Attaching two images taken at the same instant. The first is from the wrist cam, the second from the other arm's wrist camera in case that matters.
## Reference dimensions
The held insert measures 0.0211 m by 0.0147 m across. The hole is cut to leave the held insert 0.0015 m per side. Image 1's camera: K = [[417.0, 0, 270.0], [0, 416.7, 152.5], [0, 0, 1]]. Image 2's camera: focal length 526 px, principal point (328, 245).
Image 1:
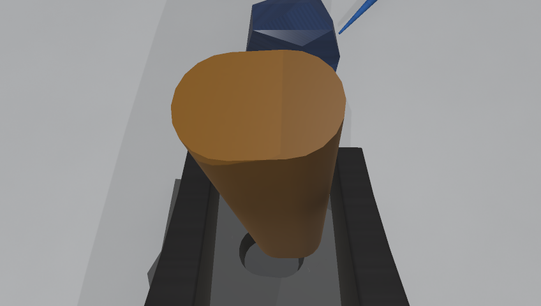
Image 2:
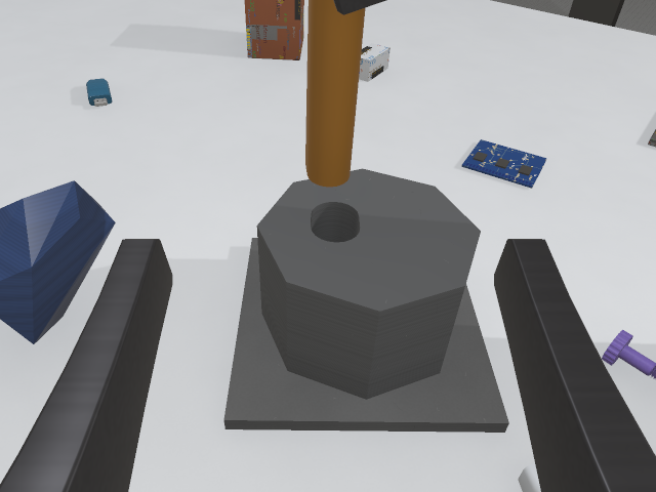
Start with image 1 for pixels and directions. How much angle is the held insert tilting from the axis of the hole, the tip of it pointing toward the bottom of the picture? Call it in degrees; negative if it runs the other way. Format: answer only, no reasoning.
0
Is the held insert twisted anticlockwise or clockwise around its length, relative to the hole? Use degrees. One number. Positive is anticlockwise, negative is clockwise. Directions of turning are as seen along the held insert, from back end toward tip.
6
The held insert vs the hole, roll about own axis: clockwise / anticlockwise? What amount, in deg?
Anticlockwise, 6 degrees
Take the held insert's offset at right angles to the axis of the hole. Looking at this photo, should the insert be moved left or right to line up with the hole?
It should be moved left.
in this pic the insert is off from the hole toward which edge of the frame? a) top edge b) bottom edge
a
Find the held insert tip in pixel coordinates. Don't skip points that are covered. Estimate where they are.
(288, 235)
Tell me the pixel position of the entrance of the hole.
(271, 251)
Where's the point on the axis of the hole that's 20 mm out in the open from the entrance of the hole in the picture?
(272, 243)
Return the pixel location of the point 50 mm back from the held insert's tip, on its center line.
(279, 194)
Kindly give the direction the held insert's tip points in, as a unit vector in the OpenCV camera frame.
[0.08, 0.36, 0.93]
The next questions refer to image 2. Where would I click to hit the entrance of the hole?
(335, 221)
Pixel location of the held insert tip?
(327, 167)
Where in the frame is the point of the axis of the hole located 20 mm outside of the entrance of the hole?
(338, 173)
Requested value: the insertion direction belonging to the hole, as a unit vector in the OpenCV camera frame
[-0.04, 0.77, 0.64]
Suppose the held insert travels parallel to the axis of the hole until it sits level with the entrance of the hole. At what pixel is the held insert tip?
(325, 212)
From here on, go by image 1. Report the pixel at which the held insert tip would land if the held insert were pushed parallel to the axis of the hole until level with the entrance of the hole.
(286, 243)
